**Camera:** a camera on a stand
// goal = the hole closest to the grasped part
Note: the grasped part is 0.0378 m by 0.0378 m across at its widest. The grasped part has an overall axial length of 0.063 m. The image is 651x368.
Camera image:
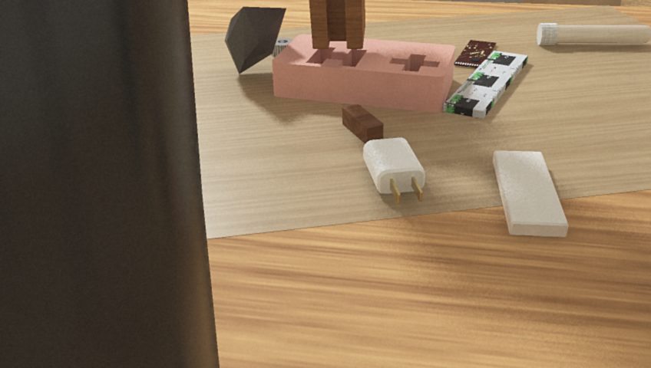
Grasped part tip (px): (339, 37)
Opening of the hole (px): (337, 56)
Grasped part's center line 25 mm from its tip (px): (338, 7)
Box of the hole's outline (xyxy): [305, 46, 367, 66]
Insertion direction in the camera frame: [0.02, 0.86, 0.50]
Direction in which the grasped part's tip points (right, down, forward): [0.06, 0.76, 0.65]
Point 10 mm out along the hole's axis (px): (337, 43)
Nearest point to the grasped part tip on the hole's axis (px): (337, 41)
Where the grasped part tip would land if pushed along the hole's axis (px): (339, 52)

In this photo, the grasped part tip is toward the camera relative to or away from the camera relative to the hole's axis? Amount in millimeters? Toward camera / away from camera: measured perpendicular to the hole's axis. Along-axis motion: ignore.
Can't tell exactly from this view: probably between 4 mm away and 14 mm away. A closer look or another angle would help.

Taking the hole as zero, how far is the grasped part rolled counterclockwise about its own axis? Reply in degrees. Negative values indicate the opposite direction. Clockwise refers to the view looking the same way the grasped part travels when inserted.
11

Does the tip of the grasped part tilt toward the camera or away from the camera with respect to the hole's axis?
Away

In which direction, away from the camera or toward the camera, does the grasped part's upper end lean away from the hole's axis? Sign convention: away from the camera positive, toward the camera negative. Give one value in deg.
-10

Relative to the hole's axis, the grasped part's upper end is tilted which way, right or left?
Left
